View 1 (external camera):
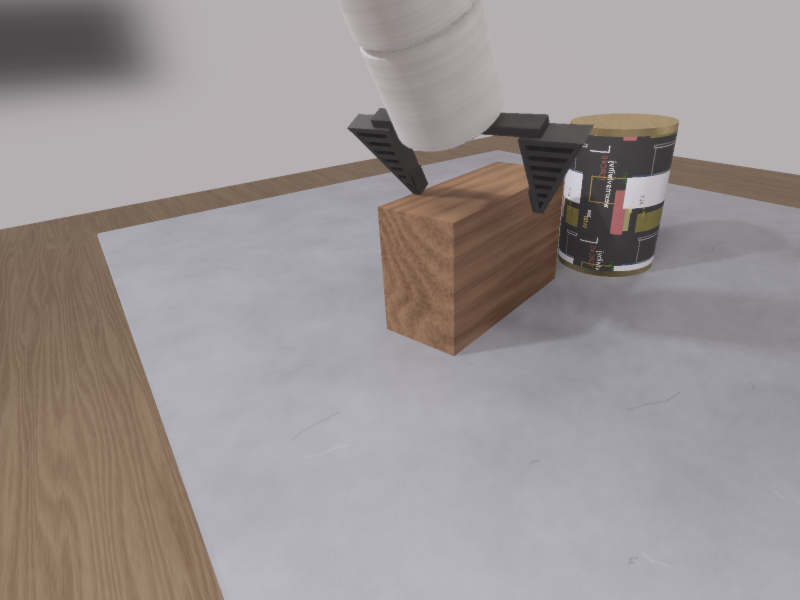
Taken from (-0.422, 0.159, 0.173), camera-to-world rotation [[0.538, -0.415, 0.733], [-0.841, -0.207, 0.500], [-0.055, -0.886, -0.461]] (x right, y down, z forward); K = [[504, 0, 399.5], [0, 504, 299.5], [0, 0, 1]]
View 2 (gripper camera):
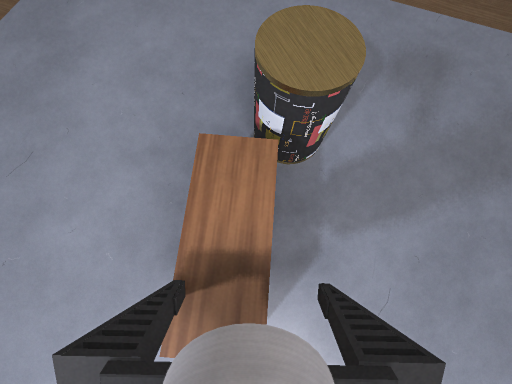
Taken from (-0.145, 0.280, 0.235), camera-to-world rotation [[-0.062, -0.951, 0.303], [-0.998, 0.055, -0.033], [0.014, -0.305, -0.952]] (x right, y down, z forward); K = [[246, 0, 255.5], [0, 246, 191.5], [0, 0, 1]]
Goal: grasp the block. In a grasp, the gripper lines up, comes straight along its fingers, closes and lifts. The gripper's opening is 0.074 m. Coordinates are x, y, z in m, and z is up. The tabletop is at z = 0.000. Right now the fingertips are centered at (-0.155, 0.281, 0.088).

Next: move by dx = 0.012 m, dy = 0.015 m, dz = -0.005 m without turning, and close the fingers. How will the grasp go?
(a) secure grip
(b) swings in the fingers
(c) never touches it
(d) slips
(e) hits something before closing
a

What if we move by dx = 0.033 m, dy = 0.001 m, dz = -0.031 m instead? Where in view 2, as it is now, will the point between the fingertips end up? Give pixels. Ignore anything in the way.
(247, 237)

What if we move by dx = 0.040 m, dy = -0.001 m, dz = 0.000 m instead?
(250, 219)

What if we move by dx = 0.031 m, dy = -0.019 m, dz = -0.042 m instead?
(274, 240)

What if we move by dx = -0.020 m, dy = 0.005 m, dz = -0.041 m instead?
(246, 316)

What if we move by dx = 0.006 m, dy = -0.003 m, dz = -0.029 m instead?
(256, 277)

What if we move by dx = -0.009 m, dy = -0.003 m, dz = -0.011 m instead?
(257, 303)

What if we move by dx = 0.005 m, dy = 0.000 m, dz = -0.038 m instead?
(251, 277)
